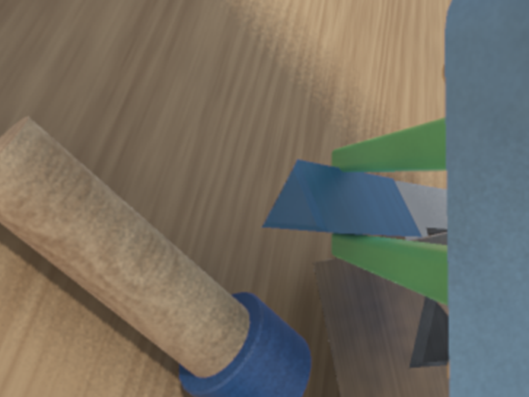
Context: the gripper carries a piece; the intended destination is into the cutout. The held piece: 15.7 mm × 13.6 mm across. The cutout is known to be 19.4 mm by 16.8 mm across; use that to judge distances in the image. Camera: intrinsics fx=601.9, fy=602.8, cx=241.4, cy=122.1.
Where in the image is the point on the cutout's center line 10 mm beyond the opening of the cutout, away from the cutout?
[418, 347]
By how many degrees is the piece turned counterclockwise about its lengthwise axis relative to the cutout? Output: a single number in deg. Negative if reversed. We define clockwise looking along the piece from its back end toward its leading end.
-16
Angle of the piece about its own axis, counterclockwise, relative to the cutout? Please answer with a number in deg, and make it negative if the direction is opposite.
-16
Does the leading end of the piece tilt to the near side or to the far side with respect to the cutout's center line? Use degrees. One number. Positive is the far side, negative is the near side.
5
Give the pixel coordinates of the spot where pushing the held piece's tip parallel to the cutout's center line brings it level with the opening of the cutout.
[395, 215]
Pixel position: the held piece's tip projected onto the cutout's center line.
[438, 340]
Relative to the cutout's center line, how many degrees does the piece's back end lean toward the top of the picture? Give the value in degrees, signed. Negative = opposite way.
3
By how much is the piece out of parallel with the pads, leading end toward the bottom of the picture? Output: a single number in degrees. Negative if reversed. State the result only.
4
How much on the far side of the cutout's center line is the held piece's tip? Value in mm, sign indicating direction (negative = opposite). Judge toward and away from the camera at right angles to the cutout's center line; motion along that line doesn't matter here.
3
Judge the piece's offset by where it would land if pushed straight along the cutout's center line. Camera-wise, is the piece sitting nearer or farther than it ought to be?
farther
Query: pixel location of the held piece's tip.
[394, 215]
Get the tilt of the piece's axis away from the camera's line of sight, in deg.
26°
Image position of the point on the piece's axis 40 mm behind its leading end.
[301, 206]
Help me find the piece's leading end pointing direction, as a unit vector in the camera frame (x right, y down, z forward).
[0.64, 0.16, 0.75]
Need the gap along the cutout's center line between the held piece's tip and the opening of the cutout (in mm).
1 mm
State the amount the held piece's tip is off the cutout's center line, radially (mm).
30 mm
